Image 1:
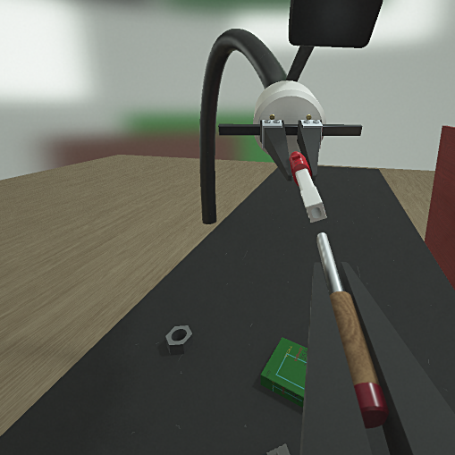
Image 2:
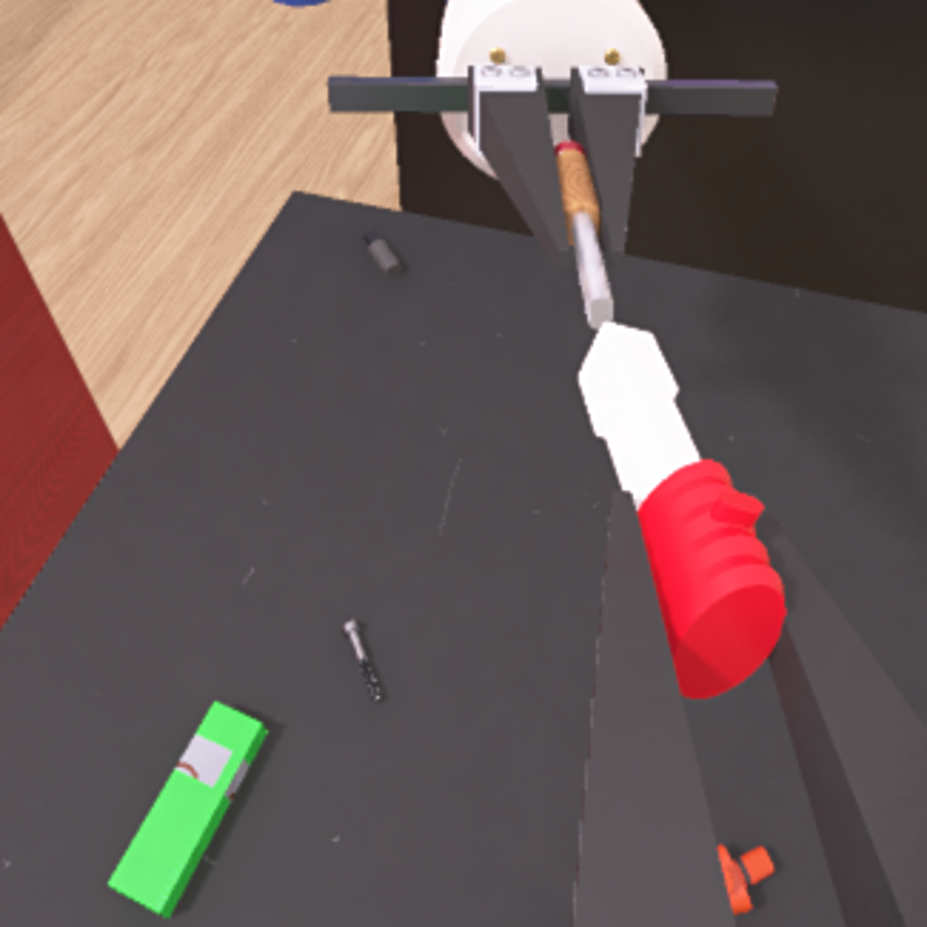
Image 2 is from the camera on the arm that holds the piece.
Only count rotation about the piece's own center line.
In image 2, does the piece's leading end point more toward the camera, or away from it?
Away
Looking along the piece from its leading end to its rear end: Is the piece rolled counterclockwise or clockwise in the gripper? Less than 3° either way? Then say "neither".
Counterclockwise
